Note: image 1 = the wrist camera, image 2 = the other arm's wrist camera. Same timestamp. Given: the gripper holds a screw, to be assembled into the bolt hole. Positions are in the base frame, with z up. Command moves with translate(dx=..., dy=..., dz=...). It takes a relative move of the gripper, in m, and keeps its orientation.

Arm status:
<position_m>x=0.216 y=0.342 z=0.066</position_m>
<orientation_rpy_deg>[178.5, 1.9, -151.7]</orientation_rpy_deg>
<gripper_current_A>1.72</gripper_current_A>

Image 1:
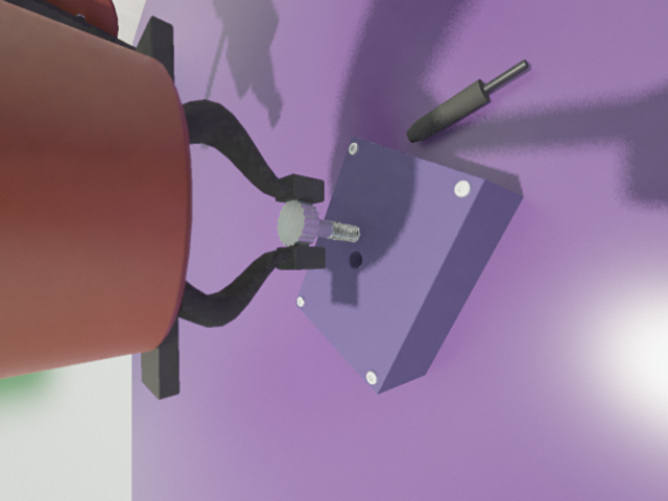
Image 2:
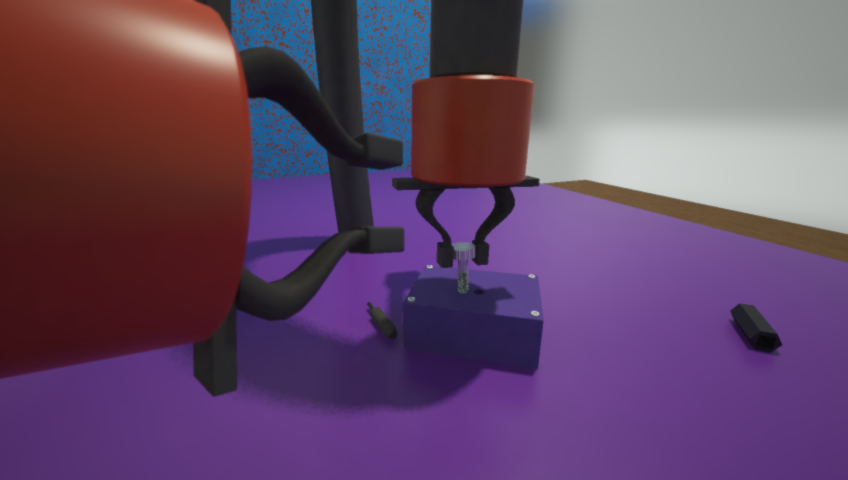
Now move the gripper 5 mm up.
translate(dx=0.000, dy=0.000, dz=0.005)
